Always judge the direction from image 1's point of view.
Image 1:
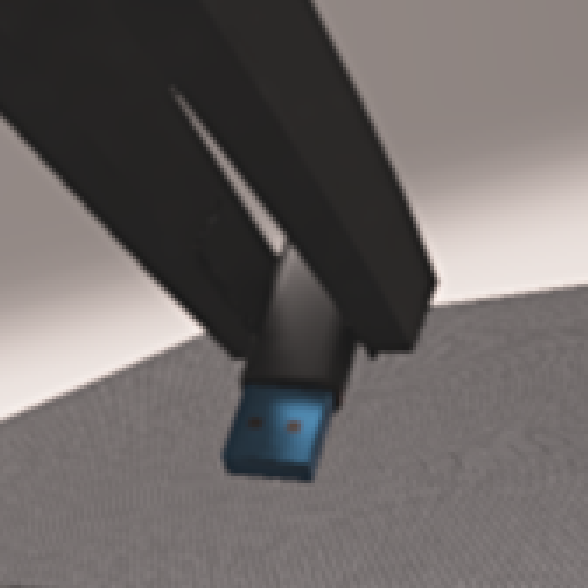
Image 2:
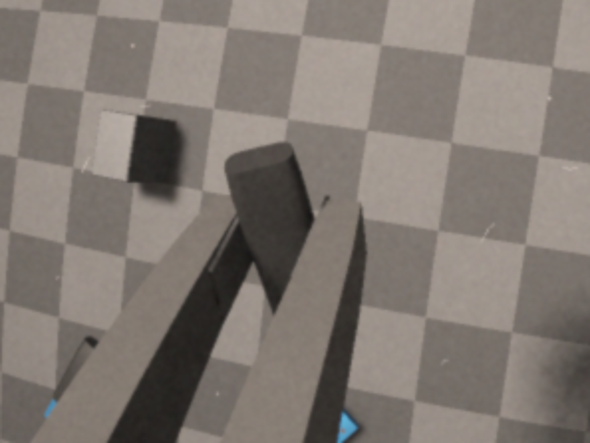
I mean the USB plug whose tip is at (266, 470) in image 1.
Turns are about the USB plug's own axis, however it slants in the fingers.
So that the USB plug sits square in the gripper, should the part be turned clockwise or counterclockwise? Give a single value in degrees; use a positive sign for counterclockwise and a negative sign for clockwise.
18
